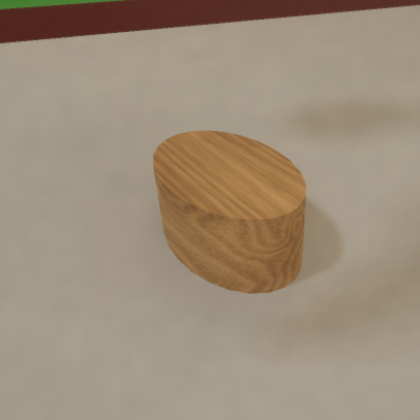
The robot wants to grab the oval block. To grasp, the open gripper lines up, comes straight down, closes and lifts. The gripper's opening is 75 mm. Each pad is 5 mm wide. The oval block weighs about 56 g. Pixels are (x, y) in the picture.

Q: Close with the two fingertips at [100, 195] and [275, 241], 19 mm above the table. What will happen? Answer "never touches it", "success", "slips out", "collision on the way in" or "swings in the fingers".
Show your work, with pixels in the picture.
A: Way in: a finger hits the oval block at [274, 212].
Answer: collision on the way in
